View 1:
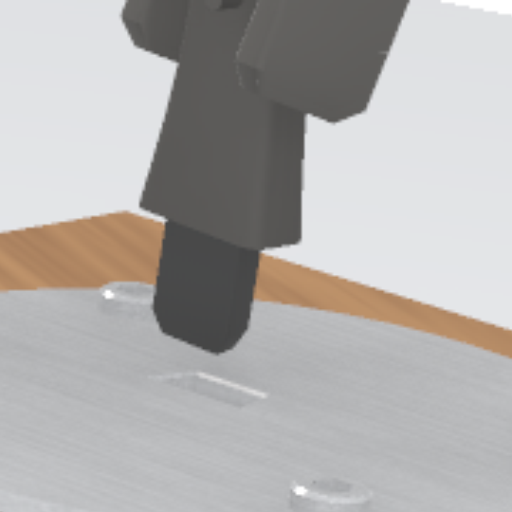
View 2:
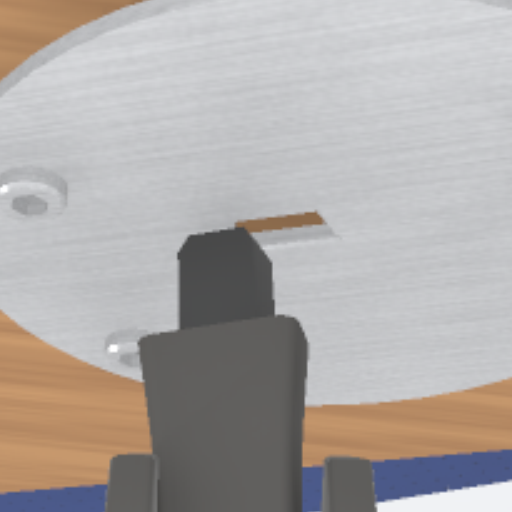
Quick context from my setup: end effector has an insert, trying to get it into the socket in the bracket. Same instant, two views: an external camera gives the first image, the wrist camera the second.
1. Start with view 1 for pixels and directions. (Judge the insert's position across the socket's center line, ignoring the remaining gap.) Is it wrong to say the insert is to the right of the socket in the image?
Yes
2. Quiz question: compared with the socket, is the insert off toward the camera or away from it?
Away from it
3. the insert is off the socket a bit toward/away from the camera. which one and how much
away, 6.2 mm
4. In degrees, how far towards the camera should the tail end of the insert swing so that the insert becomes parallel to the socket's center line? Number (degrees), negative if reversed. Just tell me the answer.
-2
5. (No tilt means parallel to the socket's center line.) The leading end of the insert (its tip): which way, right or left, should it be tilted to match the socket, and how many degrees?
Right, 2°
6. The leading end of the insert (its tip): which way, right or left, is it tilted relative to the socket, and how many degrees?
Left, 2°
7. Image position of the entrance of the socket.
(213, 387)
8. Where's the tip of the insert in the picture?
(200, 341)
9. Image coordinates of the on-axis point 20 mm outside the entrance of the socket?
(239, 169)
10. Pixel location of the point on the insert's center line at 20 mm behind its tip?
(234, 128)
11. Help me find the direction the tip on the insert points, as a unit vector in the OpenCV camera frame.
[-0.13, 0.91, 0.40]
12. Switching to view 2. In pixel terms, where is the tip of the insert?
(219, 239)
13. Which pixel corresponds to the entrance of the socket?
(280, 232)
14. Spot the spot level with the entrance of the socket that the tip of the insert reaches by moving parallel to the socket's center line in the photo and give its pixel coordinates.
(220, 218)
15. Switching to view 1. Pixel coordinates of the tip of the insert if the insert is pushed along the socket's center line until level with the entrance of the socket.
(197, 366)
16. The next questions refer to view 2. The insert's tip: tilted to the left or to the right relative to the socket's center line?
left
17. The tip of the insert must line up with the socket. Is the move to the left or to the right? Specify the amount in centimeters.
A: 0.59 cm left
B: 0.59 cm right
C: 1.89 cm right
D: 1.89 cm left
B
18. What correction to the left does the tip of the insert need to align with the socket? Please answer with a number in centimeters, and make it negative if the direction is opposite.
-0.59
